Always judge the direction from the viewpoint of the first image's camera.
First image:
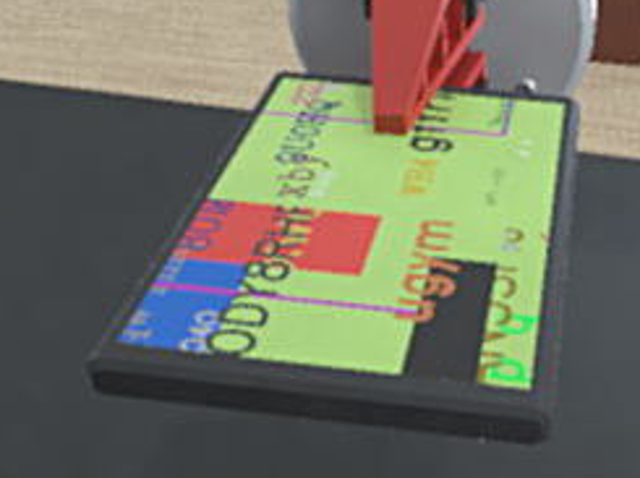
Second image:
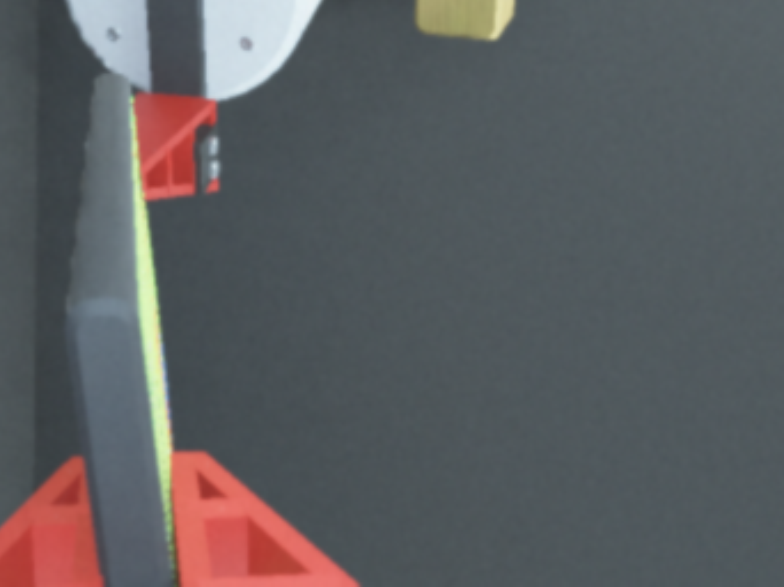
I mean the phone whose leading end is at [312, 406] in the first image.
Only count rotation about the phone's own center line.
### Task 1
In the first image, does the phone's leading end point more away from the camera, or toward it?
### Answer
Toward
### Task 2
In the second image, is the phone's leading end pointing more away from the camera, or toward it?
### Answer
Away
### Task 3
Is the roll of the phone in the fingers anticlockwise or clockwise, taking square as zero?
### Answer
Clockwise
